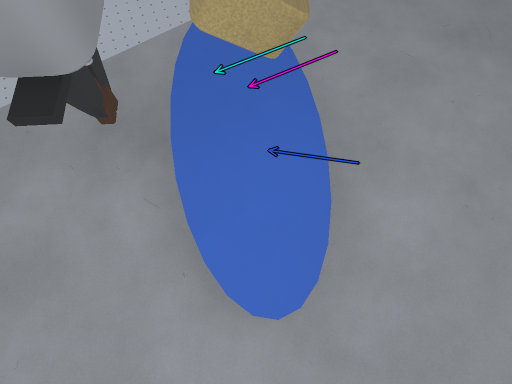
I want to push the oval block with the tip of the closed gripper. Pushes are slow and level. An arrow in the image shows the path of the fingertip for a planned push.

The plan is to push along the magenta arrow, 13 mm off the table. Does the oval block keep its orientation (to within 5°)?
No.
